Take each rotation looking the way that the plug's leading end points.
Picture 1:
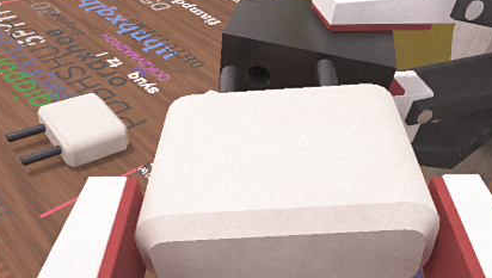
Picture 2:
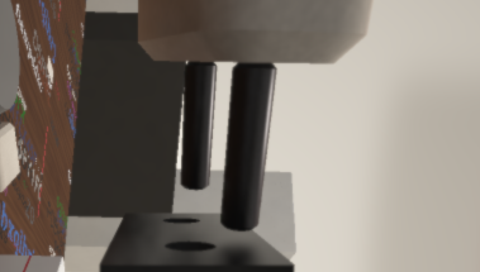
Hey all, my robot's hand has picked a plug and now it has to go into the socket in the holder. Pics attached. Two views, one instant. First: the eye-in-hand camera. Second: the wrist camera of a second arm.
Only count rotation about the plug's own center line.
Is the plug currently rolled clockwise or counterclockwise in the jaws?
Counterclockwise
